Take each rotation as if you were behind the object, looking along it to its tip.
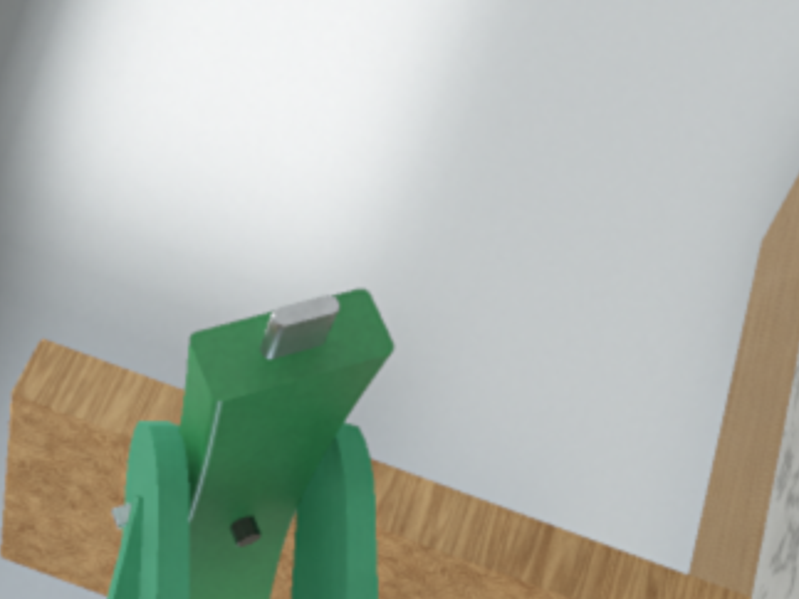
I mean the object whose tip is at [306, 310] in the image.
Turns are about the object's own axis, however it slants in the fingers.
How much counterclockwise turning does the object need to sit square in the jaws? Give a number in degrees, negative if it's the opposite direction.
16
